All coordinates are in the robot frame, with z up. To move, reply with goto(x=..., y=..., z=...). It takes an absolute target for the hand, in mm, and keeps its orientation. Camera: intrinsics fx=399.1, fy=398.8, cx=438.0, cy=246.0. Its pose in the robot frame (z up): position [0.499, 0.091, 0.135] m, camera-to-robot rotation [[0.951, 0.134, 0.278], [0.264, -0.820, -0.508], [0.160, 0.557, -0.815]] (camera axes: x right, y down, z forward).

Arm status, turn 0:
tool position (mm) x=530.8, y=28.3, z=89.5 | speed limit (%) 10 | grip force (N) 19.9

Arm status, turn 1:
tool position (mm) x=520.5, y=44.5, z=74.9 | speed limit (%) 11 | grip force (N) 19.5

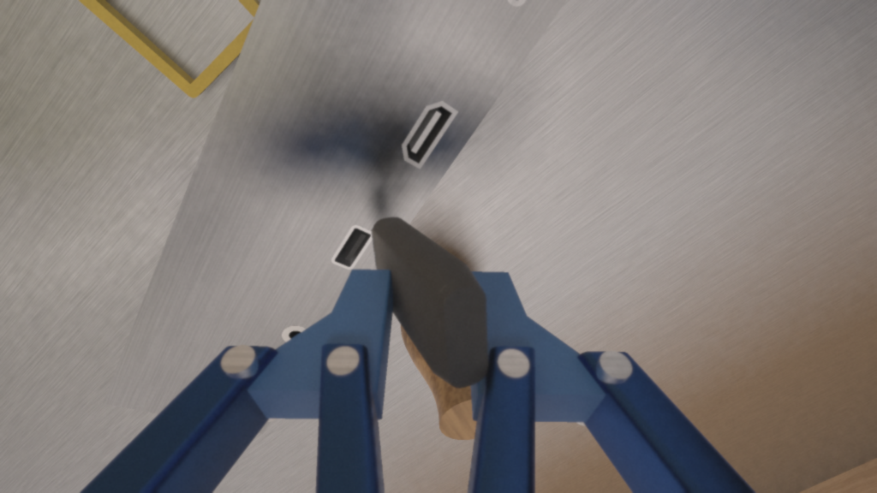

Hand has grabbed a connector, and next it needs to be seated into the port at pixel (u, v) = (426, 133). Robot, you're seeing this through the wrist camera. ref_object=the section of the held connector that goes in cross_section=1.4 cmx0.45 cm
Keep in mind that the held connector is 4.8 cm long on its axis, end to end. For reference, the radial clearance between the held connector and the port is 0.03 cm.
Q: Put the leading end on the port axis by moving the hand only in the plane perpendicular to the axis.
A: goto(x=526.4, y=71.5, z=74.9)
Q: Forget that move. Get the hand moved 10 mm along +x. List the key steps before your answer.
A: Now at x=520.5, y=44.5, z=74.9
Move by x=10.0, y=0.0, z=0.0
x: 520.5 + 10.0 = 530.5
y: 44.5 + 0.0 = 44.5
z: 74.9 + 0.0 = 74.9
Answer: goto(x=530.5, y=44.5, z=74.9)
